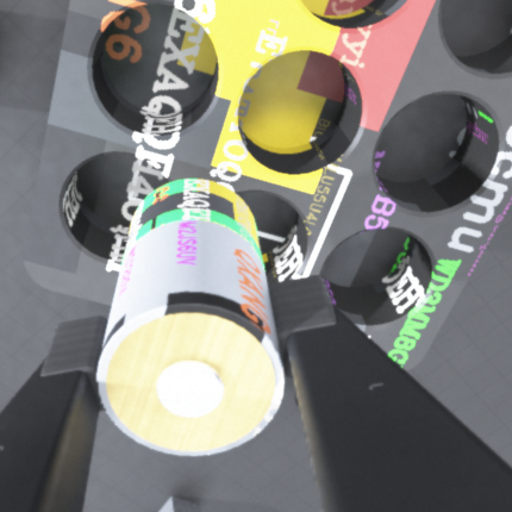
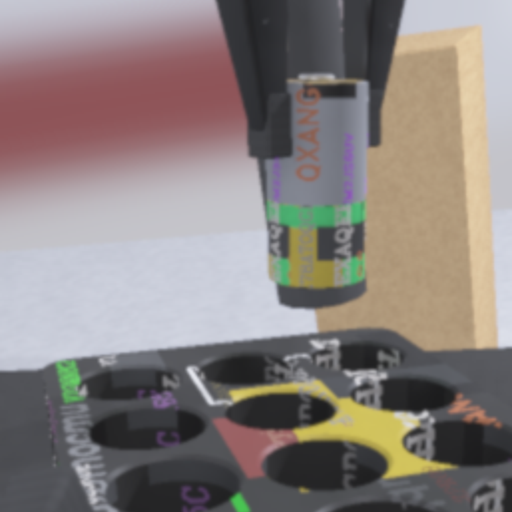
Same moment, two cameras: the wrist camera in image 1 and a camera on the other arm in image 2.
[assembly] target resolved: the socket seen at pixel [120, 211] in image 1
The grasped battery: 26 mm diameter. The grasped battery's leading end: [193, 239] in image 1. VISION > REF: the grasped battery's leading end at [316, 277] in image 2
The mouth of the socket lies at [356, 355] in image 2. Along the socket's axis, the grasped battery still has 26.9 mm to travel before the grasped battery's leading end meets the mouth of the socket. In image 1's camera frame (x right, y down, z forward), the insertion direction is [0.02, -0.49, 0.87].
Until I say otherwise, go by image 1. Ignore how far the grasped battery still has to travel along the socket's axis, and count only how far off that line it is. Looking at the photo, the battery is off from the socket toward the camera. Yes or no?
Yes

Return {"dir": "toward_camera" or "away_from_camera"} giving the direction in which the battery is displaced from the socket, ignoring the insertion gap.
{"dir": "toward_camera"}

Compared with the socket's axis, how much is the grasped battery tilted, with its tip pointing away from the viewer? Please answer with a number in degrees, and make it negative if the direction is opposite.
1

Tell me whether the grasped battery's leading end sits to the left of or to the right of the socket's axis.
right

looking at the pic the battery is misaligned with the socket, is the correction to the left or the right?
to the left

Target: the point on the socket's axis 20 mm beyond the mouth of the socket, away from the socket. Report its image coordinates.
[110, 246]

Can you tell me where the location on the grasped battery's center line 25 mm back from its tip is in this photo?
[192, 298]

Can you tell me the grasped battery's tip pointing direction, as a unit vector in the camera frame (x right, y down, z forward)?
[0.03, -0.48, 0.87]

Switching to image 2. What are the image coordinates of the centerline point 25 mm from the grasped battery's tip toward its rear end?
[316, 183]

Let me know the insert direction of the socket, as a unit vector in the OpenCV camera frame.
[0.01, 0.93, 0.37]

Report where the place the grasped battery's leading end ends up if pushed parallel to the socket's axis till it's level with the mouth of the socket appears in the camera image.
[317, 371]

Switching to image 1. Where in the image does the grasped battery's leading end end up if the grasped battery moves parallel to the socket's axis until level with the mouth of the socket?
[193, 192]
